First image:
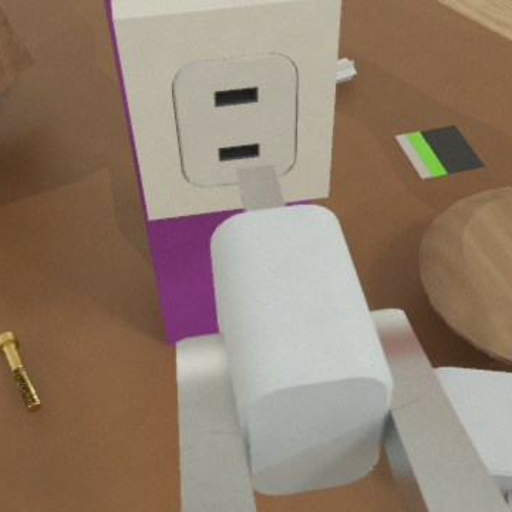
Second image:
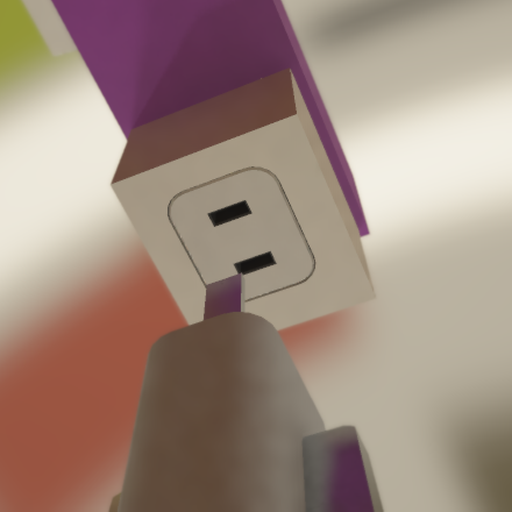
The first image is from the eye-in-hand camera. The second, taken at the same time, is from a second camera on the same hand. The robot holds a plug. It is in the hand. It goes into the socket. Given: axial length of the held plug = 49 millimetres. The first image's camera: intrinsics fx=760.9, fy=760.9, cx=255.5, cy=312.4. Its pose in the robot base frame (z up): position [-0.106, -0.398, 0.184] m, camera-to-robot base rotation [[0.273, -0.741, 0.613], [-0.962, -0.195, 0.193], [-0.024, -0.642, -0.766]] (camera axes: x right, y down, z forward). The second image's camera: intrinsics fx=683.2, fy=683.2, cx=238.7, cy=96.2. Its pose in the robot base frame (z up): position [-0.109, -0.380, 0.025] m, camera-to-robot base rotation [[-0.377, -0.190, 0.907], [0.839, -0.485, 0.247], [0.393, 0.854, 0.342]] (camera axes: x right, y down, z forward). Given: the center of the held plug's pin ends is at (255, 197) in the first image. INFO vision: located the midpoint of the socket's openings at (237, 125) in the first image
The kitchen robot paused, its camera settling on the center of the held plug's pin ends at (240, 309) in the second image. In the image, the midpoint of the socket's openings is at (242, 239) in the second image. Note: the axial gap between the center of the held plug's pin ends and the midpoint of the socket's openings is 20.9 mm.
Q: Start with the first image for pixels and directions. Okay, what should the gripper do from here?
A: It's lined up and straight, so slide it straight in.
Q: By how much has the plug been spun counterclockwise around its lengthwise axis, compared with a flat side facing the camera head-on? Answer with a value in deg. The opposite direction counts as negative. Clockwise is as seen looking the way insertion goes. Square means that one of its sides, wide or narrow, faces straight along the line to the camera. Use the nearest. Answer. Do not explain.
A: -9
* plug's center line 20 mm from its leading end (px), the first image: (276, 282)
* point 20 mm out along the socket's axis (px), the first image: (254, 194)
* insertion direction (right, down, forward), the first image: [-0.16, -0.75, 0.64]
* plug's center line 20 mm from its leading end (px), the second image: (238, 403)
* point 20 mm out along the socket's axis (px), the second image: (241, 306)
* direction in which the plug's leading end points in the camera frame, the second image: [0.02, -0.38, 0.93]
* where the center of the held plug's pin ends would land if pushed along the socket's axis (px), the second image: (242, 239)
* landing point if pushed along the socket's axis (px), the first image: (237, 125)
